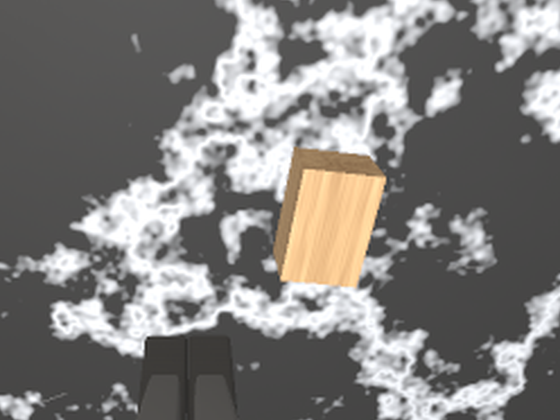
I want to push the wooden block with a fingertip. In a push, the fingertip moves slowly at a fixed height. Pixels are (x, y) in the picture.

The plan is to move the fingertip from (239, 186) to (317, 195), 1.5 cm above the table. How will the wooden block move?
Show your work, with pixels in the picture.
In the picture, it goes mostly right.
The center of mass is at (325, 217). Projected to the push's height, it's at (328, 224).
The push's line passes above the center of mass.
Pushing right, above the center of mass, turns it clockwise.
Answer: It slides, and turns clockwise by about 30° (seen from above).
